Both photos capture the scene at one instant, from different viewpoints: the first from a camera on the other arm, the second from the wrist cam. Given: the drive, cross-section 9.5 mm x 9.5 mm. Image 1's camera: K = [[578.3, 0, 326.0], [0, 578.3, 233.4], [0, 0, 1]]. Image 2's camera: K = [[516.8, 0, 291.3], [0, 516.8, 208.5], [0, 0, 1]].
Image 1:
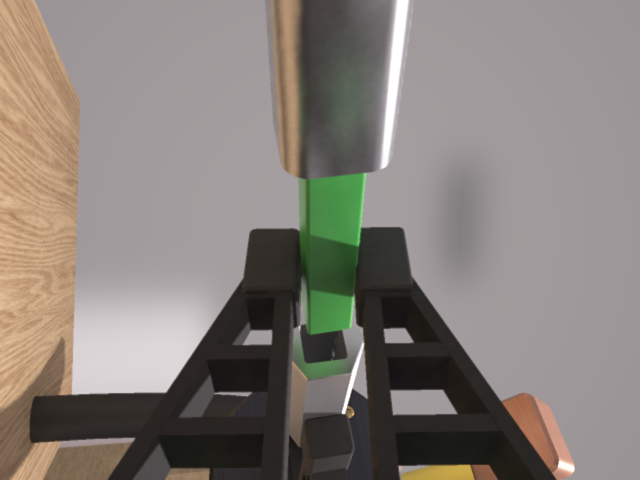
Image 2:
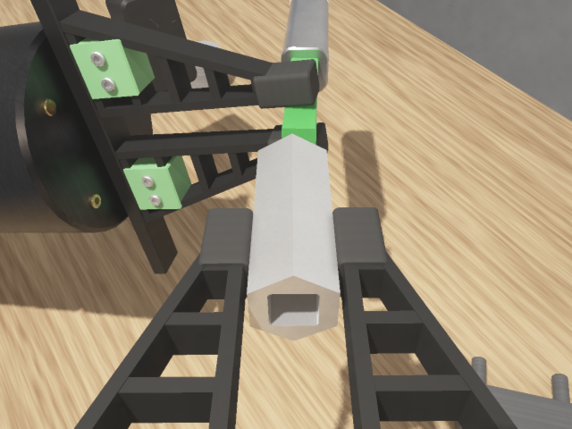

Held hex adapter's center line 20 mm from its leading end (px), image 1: (317, 376)
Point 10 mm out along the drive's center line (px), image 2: (297, 163)
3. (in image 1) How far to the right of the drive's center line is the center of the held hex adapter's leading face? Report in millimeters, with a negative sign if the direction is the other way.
-0.5
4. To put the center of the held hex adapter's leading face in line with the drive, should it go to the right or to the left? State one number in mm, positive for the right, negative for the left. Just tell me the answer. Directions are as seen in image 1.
0.5
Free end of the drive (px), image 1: (325, 312)
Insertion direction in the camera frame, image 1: [0.02, -0.64, -0.77]
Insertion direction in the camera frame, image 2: [0.05, -0.62, 0.78]
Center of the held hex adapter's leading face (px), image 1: (323, 341)
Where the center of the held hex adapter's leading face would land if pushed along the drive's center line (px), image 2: (294, 145)
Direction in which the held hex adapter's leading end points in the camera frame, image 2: [0.00, -0.66, 0.75]
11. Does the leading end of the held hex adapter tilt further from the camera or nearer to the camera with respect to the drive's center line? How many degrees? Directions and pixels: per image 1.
3° nearer
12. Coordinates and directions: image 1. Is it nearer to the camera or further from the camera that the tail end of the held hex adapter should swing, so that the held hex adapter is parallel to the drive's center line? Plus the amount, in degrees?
3° nearer
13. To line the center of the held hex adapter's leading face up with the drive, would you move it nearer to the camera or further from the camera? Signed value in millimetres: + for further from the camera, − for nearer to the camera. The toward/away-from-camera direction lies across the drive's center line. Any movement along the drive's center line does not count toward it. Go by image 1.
1.4
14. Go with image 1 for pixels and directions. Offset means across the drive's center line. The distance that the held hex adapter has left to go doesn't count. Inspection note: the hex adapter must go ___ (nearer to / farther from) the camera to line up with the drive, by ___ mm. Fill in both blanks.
Farther from, 1.4 mm
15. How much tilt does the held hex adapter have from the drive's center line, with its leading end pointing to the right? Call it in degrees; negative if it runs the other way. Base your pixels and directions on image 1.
3
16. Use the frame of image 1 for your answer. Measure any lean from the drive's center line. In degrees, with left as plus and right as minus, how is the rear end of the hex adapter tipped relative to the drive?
+3°
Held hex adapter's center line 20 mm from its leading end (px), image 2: (292, 216)
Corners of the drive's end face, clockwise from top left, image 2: (281, 128), (316, 128), (315, 158), (282, 157)
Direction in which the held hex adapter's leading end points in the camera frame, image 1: [0.07, -0.60, -0.79]
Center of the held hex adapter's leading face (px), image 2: (292, 165)
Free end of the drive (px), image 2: (298, 143)
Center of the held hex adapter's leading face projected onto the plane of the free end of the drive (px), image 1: (323, 318)
